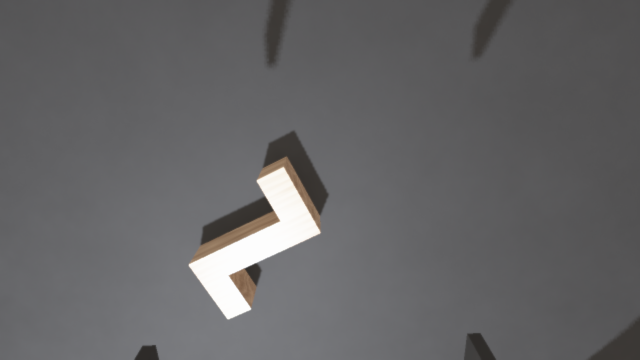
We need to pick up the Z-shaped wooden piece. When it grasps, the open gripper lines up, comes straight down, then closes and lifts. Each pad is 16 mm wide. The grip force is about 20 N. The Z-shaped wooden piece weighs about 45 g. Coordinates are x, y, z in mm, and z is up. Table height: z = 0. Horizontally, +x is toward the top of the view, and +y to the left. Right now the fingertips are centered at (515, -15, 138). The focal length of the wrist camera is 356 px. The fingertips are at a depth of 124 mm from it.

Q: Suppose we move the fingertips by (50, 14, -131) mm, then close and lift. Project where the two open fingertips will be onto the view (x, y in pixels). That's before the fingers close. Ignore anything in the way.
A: (210, 139) and (373, 132)

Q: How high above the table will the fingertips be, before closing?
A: 7 mm

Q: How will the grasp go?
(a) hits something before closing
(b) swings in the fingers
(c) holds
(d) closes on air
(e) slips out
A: d

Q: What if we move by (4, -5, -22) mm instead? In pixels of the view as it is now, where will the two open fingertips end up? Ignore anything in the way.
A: (193, 309) and (455, 299)

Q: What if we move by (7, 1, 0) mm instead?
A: (154, 347) and (463, 335)
